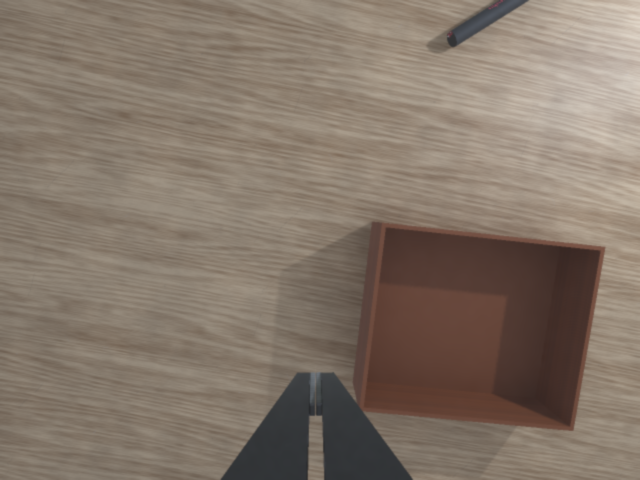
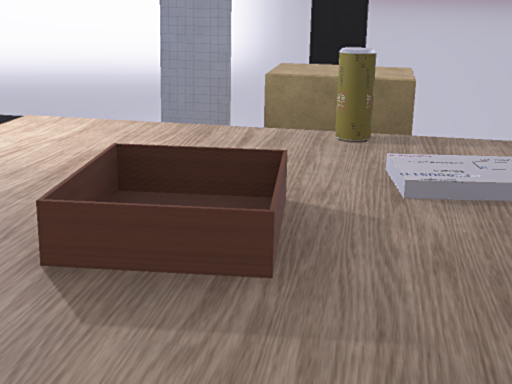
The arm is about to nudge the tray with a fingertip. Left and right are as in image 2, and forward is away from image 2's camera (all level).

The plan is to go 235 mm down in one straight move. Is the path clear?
No
